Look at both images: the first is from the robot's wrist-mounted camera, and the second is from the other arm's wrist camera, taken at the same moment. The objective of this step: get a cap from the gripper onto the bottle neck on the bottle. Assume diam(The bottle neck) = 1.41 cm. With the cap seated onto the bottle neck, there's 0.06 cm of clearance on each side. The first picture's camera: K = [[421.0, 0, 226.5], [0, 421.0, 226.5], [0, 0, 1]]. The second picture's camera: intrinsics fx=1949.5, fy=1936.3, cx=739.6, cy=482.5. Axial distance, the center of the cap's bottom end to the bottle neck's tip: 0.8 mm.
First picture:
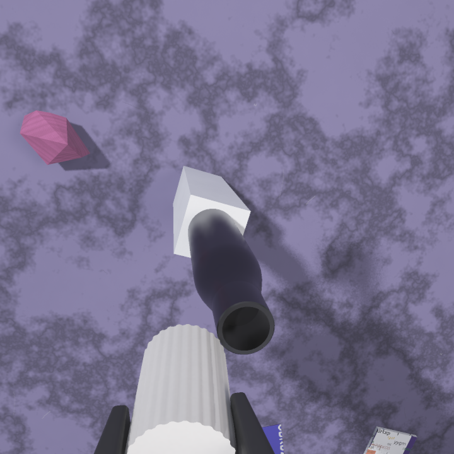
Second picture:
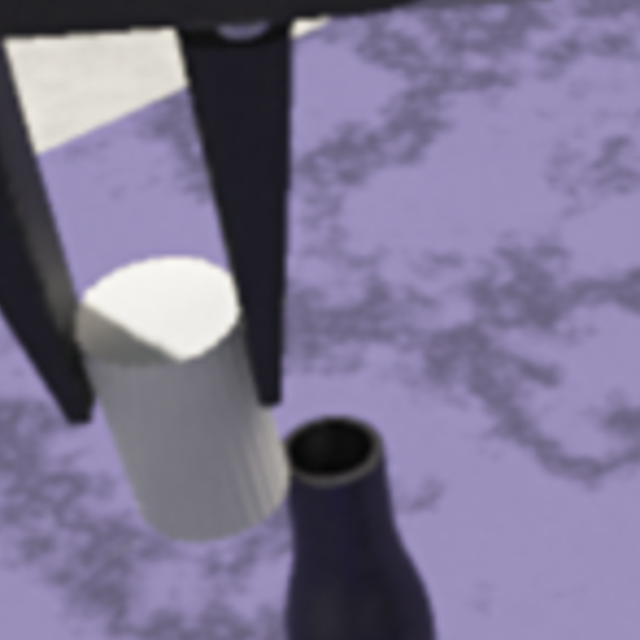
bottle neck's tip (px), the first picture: x=246, y=329
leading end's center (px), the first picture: x=184, y=360
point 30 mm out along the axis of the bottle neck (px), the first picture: x=275, y=413
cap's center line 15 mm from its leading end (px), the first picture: x=183, y=404
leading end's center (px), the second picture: x=213, y=487
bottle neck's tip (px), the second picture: x=330, y=448
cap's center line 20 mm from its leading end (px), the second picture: x=177, y=376
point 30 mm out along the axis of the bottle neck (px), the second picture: x=300, y=269
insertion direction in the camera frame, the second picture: [-0.02, 0.72, 0.69]
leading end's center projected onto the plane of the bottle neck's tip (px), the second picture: x=214, y=492
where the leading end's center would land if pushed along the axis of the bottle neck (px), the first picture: x=184, y=358

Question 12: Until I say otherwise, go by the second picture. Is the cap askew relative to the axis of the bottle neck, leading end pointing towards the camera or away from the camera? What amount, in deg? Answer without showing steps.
2 degrees away

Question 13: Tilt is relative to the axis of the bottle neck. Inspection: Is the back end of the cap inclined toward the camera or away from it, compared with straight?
The back end is inclined 2° toward the camera.

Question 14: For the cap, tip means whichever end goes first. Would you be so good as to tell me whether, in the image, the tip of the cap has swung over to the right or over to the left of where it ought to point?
It has swung 3° over to the right.

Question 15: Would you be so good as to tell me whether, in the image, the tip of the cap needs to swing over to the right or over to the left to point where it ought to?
It needs to swing 3° over to the left.

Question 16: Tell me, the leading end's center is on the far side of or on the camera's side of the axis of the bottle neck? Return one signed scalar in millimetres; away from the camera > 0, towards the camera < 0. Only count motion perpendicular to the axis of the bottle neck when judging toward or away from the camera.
-4

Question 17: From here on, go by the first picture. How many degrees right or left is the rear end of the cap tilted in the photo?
3° left.

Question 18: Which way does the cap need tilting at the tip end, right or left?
Left
